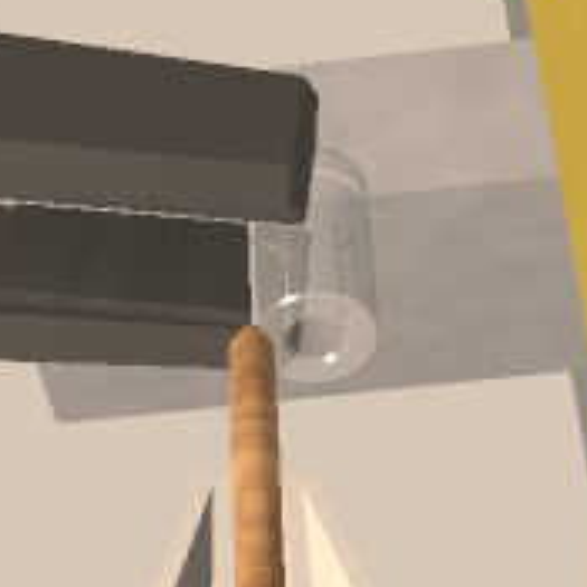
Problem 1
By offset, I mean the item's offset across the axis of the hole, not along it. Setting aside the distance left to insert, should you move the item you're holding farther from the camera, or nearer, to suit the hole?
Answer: Farther

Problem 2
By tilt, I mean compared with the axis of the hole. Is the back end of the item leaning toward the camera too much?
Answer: Yes

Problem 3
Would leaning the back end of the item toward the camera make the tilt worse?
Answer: Yes

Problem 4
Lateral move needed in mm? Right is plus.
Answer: 6 mm
